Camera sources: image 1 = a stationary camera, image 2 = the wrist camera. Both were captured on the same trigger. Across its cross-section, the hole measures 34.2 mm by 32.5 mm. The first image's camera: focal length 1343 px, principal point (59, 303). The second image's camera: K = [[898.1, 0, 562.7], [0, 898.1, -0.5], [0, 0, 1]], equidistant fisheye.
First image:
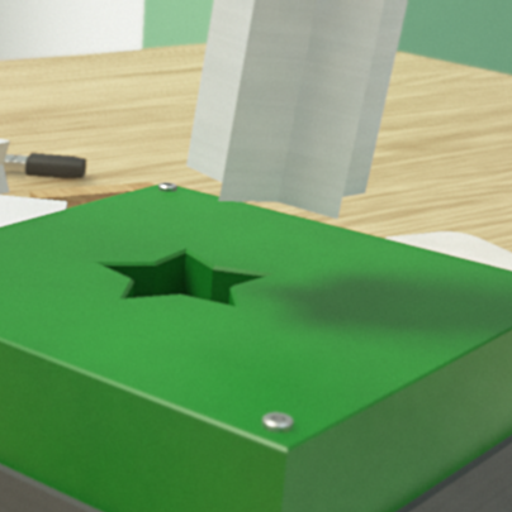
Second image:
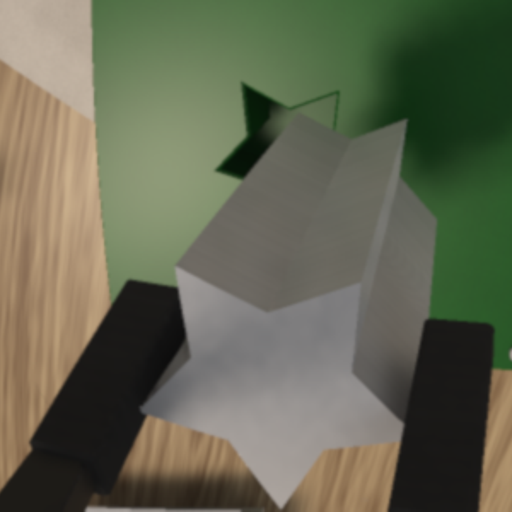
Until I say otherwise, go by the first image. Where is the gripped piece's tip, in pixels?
(276, 187)
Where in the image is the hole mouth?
(182, 276)
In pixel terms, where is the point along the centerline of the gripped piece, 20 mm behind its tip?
(296, 81)
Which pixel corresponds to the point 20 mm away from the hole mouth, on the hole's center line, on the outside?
(188, 178)
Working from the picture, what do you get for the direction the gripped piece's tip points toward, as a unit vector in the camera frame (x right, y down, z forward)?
[-0.12, 0.92, 0.37]
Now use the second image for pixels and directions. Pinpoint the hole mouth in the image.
(289, 154)
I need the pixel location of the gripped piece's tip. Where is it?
(351, 187)
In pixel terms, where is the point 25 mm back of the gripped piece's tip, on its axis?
(332, 232)
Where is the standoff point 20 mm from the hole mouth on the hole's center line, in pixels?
(262, 183)
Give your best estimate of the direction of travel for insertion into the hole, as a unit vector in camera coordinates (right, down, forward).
[-0.01, -0.14, 0.99]
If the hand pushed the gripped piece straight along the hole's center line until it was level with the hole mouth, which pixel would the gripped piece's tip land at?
(372, 154)
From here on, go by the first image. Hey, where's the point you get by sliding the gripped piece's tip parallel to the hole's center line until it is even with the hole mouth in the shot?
(266, 298)
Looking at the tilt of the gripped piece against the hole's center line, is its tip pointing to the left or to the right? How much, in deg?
6° left
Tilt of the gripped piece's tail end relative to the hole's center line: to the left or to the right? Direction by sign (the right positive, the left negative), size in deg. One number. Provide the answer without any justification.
6
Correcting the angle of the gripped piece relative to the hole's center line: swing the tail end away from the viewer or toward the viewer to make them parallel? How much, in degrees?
1° away
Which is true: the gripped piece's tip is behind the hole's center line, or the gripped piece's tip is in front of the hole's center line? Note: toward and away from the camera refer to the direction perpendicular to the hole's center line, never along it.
In front
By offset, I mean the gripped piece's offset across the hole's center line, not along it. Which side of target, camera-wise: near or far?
Near.
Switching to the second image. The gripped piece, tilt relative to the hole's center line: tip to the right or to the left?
Left
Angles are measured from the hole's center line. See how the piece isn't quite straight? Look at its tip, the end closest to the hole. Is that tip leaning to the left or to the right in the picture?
Left
